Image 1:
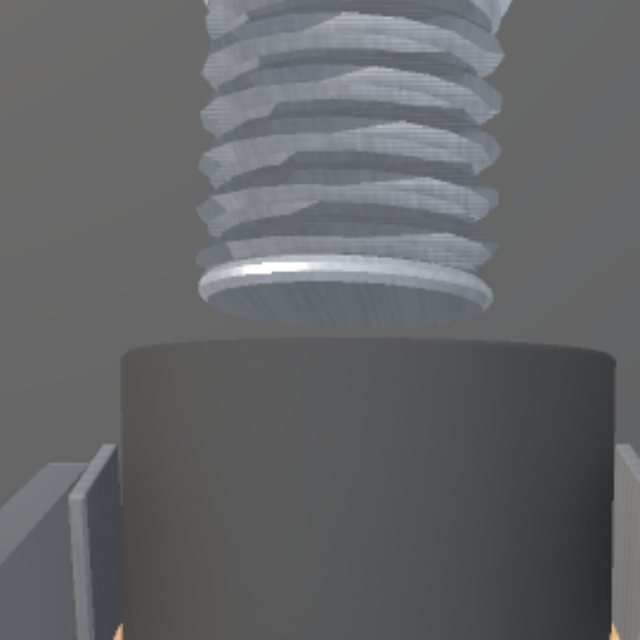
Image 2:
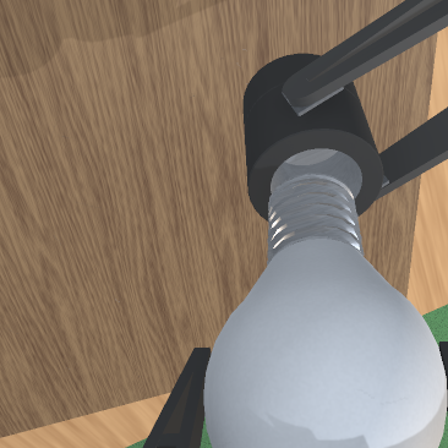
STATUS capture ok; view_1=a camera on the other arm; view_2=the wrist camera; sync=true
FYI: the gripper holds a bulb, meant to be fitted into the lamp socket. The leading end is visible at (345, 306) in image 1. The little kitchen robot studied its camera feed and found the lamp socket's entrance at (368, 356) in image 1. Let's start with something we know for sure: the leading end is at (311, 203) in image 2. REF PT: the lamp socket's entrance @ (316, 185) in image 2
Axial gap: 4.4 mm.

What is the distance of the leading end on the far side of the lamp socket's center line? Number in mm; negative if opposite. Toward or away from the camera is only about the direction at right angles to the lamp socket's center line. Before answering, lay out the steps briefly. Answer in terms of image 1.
Image 1: leading end at (345, 306), lamp socket at (368, 356)
Image 2: leading end at (311, 203), lamp socket at (316, 185)
Let g be the gap along the axis, d the offset away from image 1's camera, and s the offset to the right in image 1
s ≈ -2.0 mm
In image 1 it looks 4.2 mm out along the axis: 1.0 g - 0.07 d = 4.2
In image 2 it looks -2.6 mm across the axis (right is positive): -0.96 d - 0.26 s = -2.6
Solving: g = 4.4 mm, d = 3.3 mm
Answer: 3.3
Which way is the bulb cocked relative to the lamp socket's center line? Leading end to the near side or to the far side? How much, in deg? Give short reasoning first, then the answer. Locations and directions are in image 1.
Leading end at (345, 306)
20 mm back along its center line: (352, 73)
If it were straight, that would be at (346, 68)
The difference has a component of 4.0 px to the far side
At about 2.97 px/mm, that's 4.0 / 2.97 = 1.3 mm
Its tail end leans asin(1.3 / 20) = 4° that way, so its leading end points to the near side
Answer: 4° to the near side
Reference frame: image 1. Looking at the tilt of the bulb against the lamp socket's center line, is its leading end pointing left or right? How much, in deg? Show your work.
Leading end at (345, 306)
20 mm back along its center line: (352, 73)
If it were straight, that would be at (346, 68)
The difference has a component of 5.9 px right
At about 11.75 px/mm, that's 5.9 / 11.75 = 0.5 mm
Its tail end leans asin(0.5 / 20) = 1° that way, so its leading end points left
Answer: 1° left
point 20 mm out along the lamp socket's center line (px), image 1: (370, 113)
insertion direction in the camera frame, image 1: [-0.01, 1.00, 0.07]
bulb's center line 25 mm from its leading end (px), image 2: (316, 270)
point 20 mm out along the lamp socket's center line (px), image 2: (326, 233)
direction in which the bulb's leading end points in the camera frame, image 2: [-0.08, -0.61, 0.79]
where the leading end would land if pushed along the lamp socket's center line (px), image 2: (309, 193)
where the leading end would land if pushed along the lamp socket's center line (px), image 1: (345, 358)
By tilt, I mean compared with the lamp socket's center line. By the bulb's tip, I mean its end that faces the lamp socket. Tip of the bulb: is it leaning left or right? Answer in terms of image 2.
Right.
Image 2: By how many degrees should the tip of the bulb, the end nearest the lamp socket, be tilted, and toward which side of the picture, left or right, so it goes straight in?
4° to the left
